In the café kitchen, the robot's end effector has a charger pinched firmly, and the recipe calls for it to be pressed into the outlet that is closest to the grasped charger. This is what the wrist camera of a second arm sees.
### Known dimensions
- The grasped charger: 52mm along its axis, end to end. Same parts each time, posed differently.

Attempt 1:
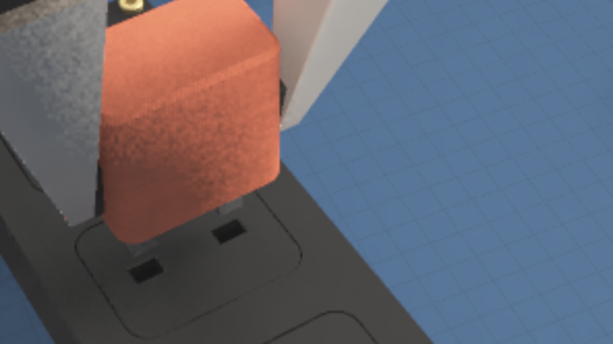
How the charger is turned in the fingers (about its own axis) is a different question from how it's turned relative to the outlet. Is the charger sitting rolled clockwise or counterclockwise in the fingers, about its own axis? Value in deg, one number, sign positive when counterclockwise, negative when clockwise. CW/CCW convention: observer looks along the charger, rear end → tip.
0
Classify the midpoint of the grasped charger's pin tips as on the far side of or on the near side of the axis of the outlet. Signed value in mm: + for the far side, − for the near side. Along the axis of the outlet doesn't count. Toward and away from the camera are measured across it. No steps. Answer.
0
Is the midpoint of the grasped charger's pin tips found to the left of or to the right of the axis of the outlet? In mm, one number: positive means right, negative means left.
0
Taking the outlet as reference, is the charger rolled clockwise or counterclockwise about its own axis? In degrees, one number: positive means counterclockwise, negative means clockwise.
0
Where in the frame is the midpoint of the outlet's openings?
[187, 249]
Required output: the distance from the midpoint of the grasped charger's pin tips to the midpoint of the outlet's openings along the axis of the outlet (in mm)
8

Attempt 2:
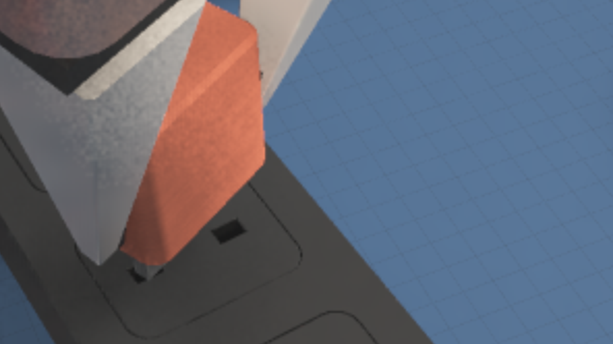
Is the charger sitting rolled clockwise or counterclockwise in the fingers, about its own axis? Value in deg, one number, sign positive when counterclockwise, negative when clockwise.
0
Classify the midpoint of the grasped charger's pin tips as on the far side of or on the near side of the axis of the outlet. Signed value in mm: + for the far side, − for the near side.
-2
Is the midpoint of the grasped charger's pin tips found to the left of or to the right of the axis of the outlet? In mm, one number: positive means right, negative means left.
-1
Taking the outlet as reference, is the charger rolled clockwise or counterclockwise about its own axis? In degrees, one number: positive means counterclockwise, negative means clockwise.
22
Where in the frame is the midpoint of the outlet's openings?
[187, 249]
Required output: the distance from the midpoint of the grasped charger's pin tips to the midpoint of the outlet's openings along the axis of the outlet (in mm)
7

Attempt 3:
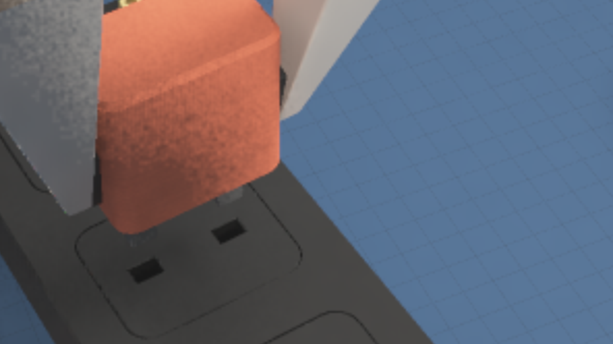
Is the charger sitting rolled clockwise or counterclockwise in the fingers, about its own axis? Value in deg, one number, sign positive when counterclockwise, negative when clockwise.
0
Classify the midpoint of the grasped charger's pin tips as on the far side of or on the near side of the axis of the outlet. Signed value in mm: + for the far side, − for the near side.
0
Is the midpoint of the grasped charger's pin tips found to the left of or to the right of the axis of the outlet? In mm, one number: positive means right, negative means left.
0
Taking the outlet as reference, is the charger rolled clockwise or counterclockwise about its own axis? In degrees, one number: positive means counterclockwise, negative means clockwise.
0
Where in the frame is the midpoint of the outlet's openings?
[187, 249]
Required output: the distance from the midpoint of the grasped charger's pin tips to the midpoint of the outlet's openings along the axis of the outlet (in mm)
12

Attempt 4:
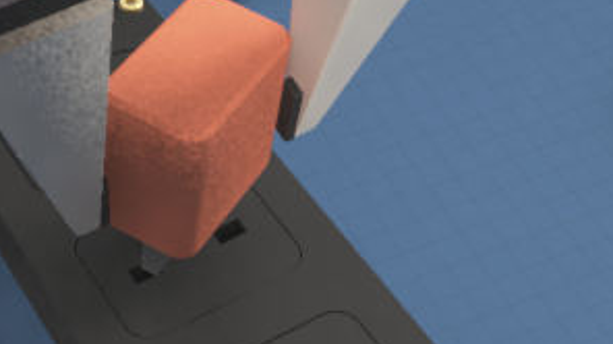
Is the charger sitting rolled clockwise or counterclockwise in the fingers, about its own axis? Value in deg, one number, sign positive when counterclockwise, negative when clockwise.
29
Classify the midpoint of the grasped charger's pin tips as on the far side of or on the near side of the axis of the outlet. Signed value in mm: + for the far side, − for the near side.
2
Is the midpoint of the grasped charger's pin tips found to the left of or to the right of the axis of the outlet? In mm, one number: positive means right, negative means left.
-1
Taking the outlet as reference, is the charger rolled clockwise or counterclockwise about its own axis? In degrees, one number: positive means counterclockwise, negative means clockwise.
30
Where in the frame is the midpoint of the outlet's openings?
[187, 249]
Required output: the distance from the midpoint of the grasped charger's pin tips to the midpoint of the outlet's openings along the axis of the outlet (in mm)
3

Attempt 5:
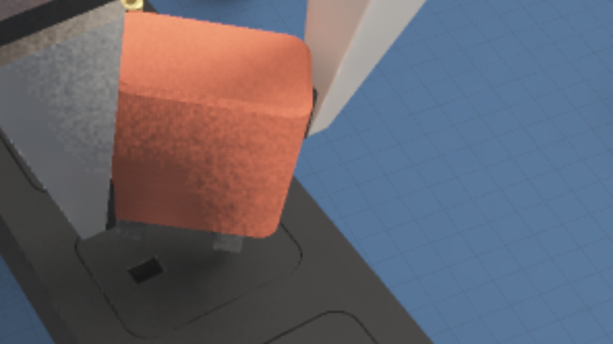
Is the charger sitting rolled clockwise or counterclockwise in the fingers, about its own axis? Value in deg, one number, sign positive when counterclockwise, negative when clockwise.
-32
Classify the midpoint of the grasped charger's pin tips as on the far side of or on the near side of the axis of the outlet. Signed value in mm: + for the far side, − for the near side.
-1
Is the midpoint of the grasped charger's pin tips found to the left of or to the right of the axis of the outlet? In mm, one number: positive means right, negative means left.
-2
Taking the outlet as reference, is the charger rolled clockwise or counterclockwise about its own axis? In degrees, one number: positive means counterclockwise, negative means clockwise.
-32
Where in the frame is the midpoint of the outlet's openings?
[187, 249]
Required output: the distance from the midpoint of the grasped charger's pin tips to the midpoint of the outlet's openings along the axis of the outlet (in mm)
5

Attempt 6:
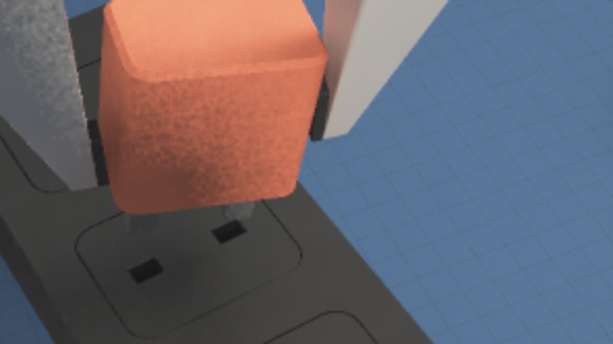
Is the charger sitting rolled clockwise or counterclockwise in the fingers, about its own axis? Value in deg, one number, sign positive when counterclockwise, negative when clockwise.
3
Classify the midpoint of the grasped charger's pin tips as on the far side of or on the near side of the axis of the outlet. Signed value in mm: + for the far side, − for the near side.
-2
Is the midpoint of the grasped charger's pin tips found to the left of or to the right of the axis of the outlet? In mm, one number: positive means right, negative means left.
1
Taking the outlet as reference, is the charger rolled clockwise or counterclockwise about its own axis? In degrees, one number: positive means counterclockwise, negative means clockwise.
-13
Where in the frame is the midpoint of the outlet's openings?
[187, 249]
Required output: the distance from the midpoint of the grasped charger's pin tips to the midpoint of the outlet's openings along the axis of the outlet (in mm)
13

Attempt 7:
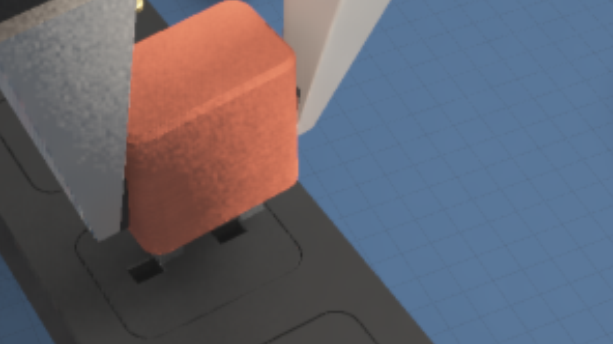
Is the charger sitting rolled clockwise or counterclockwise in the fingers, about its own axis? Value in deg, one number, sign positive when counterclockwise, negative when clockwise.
-2
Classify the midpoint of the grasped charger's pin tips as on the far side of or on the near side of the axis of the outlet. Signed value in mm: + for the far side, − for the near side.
2
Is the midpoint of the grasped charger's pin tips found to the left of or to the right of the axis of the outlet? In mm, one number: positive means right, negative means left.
5
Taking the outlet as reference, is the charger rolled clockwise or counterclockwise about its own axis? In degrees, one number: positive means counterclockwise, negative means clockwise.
2
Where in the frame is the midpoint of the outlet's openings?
[187, 249]
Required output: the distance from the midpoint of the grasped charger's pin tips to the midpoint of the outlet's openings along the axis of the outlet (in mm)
3

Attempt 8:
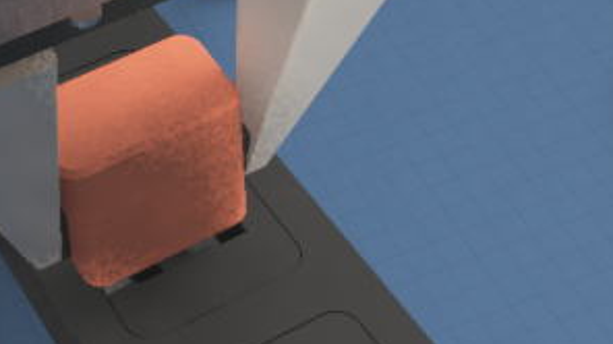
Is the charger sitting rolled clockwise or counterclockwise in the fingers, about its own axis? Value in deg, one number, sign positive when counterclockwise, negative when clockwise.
0
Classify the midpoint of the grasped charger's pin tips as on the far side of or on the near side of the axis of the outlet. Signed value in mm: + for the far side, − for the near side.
-3
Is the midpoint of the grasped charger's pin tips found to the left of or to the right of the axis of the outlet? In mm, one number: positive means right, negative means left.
-7
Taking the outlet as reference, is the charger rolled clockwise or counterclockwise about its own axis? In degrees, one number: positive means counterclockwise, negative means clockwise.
0
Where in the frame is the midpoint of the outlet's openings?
[187, 249]
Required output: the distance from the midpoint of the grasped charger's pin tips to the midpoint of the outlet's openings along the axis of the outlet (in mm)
0
